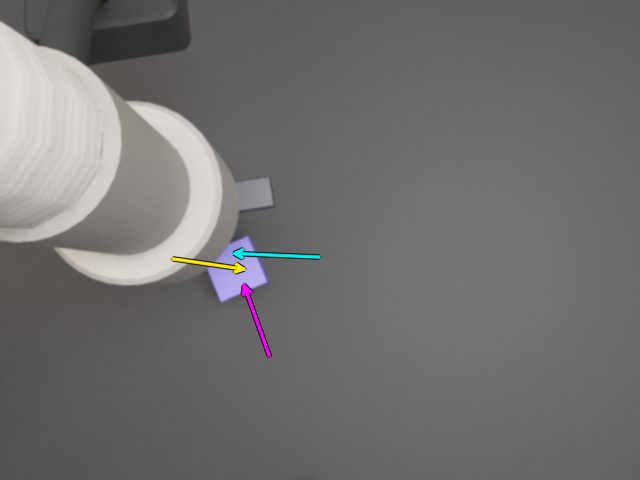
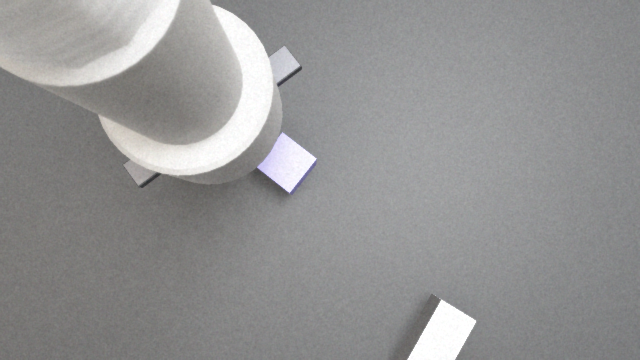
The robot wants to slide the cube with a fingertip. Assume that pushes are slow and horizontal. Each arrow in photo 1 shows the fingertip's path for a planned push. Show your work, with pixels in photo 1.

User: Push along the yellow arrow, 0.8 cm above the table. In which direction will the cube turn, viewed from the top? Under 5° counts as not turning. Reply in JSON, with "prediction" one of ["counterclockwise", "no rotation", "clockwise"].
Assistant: Center of mass: (237, 269)
Path: (173, 258) to (243, 269)
Looking along the push, its line passes 0.1 cm left of the center of mass.
The fingertip meets that side 32° from head-on, so it slides along it, and the force ends up left of the center of mass.
That turns it clockwise.
Answer: {"prediction": "clockwise"}
